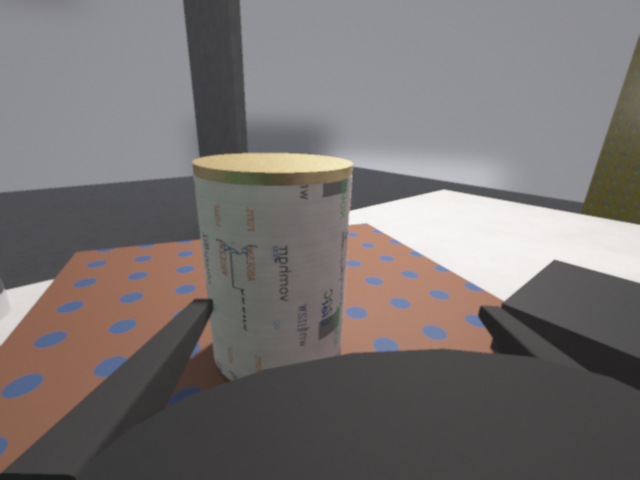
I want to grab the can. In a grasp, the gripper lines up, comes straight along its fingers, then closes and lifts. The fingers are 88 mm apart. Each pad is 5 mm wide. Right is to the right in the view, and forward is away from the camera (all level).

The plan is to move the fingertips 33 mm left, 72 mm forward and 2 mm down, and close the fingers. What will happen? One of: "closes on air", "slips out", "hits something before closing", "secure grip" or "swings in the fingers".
secure grip
